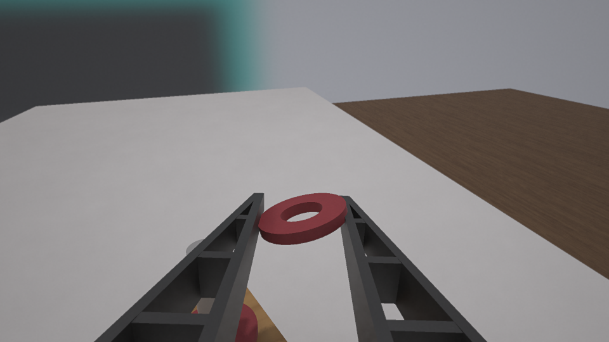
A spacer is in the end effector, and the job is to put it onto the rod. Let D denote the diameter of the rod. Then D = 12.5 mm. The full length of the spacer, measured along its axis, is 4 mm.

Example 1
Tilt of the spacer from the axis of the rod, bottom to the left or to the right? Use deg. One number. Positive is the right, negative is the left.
+10.1

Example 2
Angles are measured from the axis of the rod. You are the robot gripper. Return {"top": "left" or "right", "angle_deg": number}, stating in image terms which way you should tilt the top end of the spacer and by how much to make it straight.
{"top": "right", "angle_deg": 10.1}

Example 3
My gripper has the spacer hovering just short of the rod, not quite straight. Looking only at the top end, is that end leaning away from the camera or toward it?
Away from the camera.

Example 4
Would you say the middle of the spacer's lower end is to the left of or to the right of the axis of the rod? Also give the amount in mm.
right, 35.7 mm
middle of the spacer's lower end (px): (304, 221)
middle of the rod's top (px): (204, 248)
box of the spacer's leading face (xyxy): [260, 202, 348, 245]
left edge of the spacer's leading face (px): (260, 234)
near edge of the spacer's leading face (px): (312, 241)
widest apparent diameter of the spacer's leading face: 90 px
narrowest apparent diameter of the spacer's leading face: 38 px
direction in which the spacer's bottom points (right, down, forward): [0.23, 0.93, 0.29]
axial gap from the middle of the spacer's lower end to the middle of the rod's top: 8.3 mm
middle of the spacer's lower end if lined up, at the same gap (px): (200, 228)
